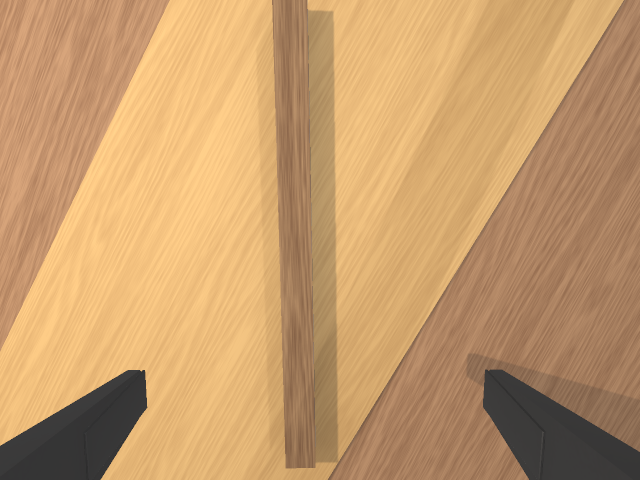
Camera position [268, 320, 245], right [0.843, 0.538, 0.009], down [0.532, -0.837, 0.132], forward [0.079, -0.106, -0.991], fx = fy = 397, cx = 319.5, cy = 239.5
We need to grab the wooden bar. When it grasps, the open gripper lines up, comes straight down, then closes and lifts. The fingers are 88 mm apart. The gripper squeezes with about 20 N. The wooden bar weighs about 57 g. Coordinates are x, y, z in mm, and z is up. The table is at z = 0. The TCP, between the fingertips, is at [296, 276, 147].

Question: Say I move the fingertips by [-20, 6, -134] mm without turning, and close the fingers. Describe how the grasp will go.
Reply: It's held firmly, and lifts cleanly.

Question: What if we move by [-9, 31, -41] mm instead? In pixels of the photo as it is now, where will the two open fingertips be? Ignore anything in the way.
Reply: [215, 246] and [464, 247]

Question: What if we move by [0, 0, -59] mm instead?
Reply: [207, 316] and [423, 316]

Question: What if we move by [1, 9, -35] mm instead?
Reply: [205, 318] and [459, 318]

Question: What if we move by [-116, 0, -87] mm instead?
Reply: [2, 163] and [197, 164]

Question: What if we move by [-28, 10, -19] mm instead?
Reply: [109, 282] and [401, 283]

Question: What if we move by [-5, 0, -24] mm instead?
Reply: [164, 343] and [439, 343]

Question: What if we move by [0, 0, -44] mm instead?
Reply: [196, 329] and [434, 328]
